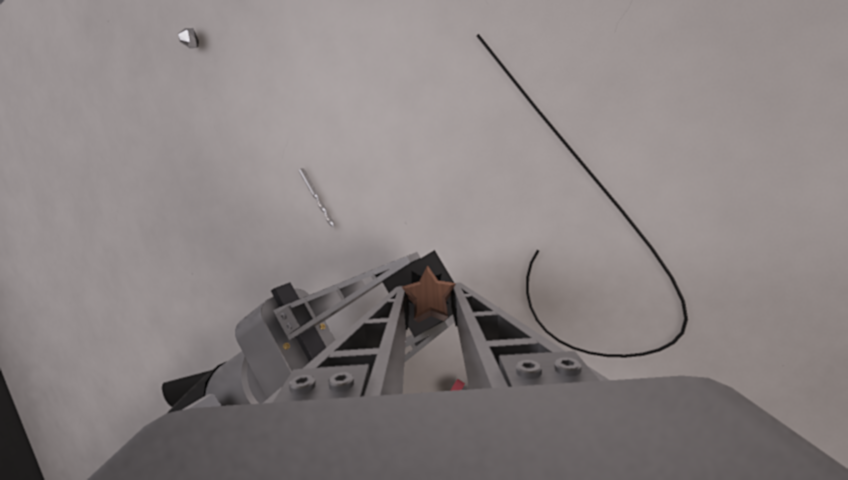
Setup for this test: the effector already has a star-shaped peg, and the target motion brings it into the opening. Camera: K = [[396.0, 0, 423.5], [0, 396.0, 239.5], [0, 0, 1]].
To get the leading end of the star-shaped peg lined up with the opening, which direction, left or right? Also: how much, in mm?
Left, 3.0 mm
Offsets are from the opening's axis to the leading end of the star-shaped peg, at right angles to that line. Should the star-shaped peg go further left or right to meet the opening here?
left
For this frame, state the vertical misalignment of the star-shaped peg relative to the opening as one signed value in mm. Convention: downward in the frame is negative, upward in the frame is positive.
-5.7 mm
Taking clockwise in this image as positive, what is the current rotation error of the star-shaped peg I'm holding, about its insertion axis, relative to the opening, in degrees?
+27°
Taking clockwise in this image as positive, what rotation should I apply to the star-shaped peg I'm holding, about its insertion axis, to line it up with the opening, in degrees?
-27°
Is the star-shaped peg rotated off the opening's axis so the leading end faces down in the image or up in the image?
Down
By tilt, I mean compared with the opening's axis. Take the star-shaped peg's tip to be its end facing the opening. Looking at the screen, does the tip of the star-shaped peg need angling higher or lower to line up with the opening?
Higher
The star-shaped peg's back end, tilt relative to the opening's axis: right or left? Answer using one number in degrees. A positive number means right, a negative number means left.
-1
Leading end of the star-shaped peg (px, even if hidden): (430, 303)
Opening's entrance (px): (424, 293)
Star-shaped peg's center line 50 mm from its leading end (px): (429, 295)
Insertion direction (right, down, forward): [0.00, 0.11, 0.99]
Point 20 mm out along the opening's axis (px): (424, 294)
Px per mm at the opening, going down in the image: 1.8
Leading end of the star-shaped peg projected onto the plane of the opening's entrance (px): (429, 303)
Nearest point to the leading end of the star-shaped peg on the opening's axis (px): (424, 293)
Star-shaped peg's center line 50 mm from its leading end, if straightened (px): (431, 310)
